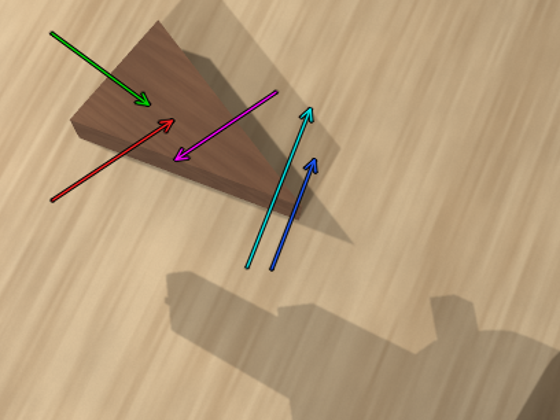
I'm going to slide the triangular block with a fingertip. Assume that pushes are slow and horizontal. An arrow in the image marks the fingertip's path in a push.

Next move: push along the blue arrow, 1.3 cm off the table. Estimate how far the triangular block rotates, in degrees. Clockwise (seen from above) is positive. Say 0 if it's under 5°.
-26
